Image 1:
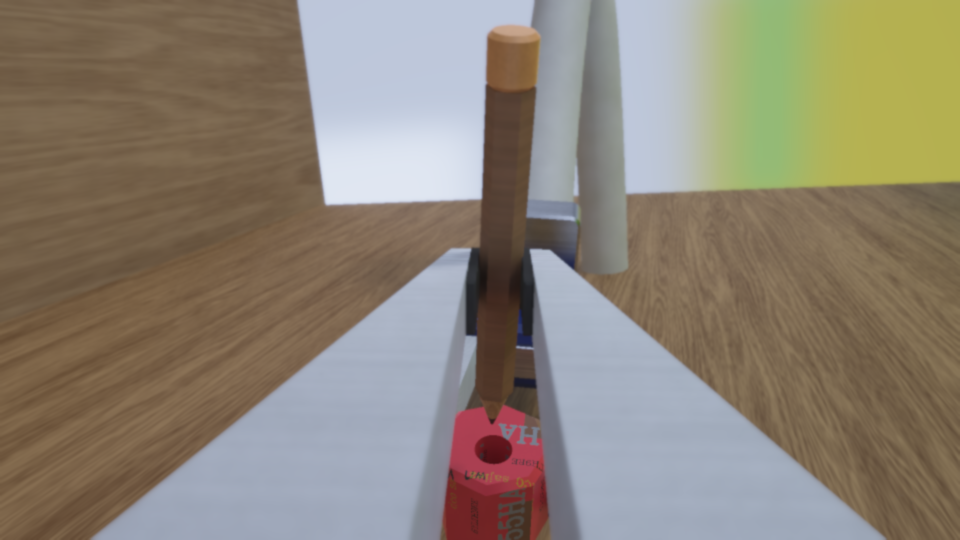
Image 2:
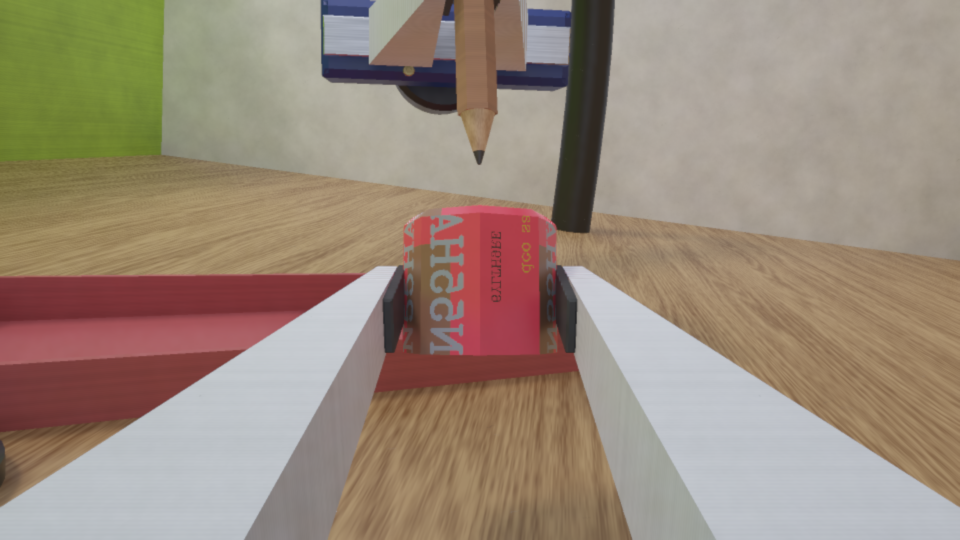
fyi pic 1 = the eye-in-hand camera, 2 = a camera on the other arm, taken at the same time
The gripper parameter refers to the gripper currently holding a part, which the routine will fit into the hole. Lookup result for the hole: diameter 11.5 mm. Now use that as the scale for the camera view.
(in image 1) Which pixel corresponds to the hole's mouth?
[493, 449]

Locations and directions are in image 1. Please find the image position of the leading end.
[491, 423]

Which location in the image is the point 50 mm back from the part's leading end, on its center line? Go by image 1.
[500, 278]

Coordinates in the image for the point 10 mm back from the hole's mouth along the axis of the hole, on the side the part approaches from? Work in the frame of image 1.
[493, 425]

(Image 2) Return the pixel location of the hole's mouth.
[478, 219]

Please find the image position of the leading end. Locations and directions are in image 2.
[479, 164]

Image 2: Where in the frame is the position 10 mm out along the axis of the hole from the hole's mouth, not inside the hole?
[478, 180]

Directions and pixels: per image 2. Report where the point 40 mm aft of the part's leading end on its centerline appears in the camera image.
[474, 15]

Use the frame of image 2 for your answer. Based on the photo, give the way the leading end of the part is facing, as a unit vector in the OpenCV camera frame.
[0.03, 0.99, -0.11]

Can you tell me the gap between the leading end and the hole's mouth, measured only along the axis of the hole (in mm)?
15 mm

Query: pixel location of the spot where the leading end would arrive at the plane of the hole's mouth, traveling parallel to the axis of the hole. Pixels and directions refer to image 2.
[479, 222]

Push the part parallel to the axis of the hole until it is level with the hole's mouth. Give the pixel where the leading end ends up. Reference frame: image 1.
[491, 459]

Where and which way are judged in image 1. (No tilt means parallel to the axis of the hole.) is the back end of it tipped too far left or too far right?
right

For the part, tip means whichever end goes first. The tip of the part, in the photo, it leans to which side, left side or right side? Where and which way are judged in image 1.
left

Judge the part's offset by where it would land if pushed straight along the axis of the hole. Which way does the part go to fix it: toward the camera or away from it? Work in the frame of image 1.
Away from the camera, 4 mm.

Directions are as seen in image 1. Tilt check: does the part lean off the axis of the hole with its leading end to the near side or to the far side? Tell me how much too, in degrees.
far side, 1°

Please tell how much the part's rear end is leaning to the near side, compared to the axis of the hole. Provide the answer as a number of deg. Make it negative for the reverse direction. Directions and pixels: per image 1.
1
